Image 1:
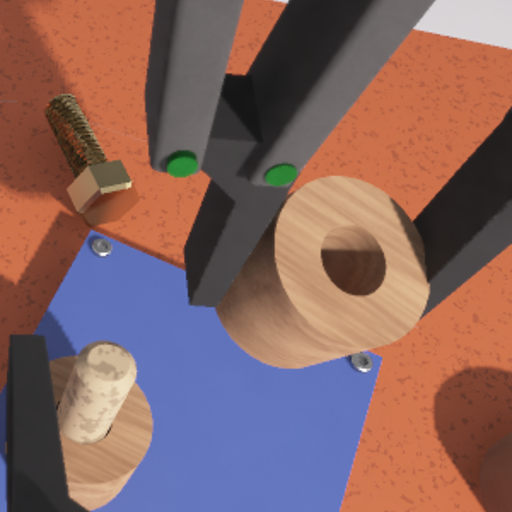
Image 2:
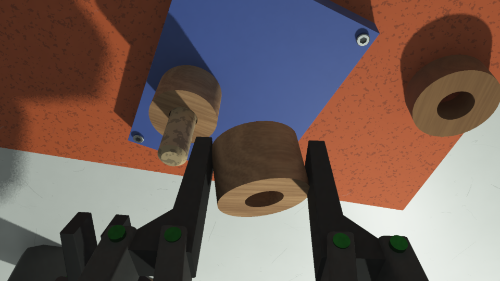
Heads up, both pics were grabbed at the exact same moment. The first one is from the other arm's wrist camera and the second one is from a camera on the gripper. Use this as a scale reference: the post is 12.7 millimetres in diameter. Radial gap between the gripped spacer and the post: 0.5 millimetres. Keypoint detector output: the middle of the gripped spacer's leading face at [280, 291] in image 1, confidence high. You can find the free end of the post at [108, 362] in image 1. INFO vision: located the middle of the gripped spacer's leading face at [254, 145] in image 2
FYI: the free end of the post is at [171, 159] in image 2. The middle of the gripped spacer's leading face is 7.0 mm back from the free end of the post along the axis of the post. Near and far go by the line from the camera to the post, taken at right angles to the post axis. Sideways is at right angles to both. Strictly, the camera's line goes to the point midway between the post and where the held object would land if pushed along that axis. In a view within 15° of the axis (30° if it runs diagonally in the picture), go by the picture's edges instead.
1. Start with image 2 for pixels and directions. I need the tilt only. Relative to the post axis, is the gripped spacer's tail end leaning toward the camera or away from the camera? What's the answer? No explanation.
Away
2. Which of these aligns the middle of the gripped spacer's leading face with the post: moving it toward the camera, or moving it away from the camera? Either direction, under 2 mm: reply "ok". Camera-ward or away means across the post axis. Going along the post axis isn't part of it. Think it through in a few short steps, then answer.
Image 2: leading end at [254, 145], post at [171, 159]
Image 1: leading end at [280, 291], post at [108, 362]
Let g be the gap along the axis, d the offset away from image 2's camera, and s the offset to the right in image 2
s ≈ 31.3 mm
In image 2 it looks -12.8 mm out along the axis: 0.73 g + 0.67 d - 0.09 s = -12.8
In image 1 it looks 28.1 mm out along the axis: 0.51 g - 0.84 d + 0.18 s = 28.1
Solving: g = 7.0 mm, d = -22.5 mm
Answer: Away
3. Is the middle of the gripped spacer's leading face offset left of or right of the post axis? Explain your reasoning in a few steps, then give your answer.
Leading end at [254, 145], post at [171, 159]
Gap along the axis ≈ 7.0 mm
Pushed straight on, it lands at [254, 133]
Its miss has a component of 77.5 px right
Scale that way ≈ 2.47 px/mm
Offset = 77.5 / 2.47 = 31.4 mm
Answer: Right
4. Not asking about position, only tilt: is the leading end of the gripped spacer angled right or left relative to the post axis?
Left
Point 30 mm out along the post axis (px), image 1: [145, 281]
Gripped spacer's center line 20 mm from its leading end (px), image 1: [346, 263]
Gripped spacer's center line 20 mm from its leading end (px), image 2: [263, 194]
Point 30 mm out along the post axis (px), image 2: [154, 218]
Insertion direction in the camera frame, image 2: [0.03, -0.67, 0.74]
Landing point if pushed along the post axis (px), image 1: [267, 309]
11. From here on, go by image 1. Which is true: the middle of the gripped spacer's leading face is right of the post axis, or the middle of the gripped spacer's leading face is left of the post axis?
Right
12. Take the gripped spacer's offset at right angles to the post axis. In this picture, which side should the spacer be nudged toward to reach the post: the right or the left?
It should be nudged toward the left.
